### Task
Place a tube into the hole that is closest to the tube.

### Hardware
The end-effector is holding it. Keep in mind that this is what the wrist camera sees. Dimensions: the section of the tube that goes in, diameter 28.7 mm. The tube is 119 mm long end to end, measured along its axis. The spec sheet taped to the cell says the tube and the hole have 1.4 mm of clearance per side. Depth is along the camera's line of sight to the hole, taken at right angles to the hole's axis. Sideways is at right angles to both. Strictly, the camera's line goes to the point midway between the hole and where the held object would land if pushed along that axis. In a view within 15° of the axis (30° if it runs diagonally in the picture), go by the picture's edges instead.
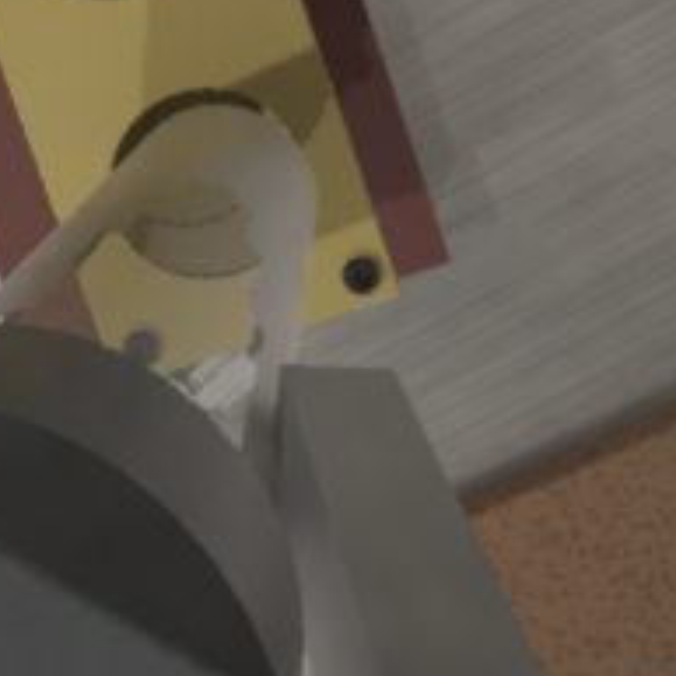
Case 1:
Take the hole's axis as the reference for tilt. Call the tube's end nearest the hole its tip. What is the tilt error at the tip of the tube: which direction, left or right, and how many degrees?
Right, 12°
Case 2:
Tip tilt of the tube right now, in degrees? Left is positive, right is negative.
-12°
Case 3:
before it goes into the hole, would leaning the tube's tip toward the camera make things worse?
no
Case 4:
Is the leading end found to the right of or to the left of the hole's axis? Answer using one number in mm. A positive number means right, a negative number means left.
1
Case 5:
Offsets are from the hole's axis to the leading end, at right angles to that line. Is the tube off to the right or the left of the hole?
It's off to the right.
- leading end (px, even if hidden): [221, 196]
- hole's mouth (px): [206, 184]
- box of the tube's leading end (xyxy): [137, 113, 307, 279]
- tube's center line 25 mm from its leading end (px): [198, 241]
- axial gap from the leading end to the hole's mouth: 10 mm
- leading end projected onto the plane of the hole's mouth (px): [212, 180]
